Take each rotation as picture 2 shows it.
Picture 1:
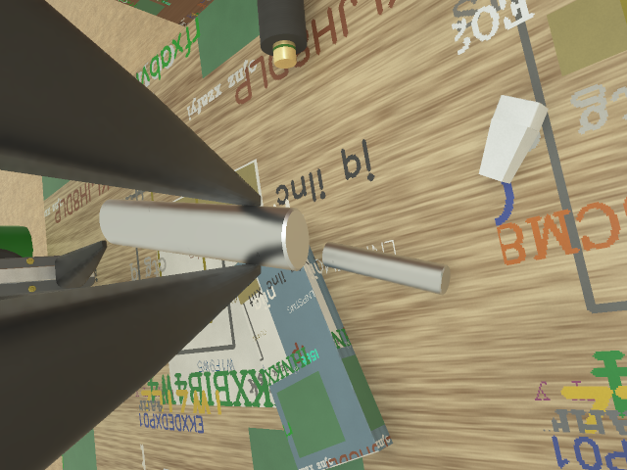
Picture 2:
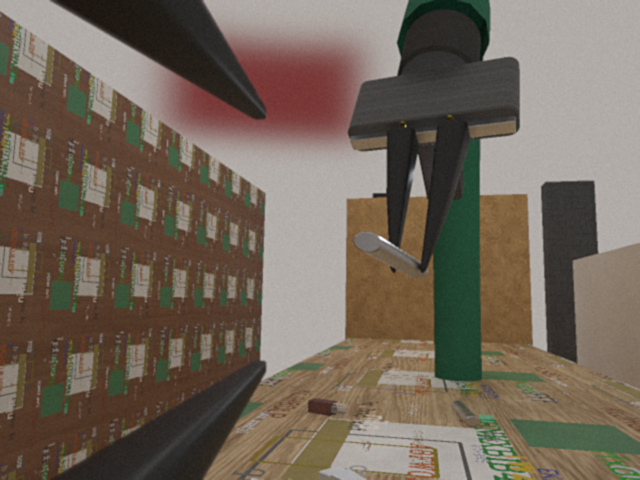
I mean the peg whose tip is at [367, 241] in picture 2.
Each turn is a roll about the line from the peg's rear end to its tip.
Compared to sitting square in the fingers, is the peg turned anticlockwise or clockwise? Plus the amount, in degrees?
Clockwise, 15.2°
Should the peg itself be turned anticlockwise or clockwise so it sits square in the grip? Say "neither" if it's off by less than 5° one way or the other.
Anticlockwise
